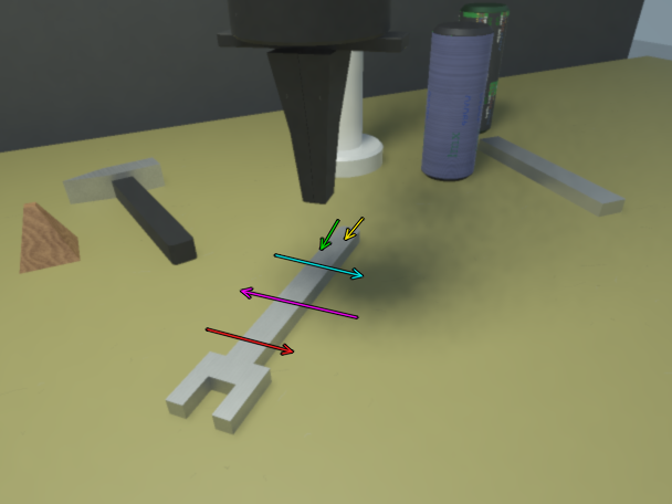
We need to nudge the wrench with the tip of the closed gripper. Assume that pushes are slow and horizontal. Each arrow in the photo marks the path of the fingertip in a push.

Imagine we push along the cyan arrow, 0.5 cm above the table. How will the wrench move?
It slides, and turns clockwise by about 25° (seen from above).
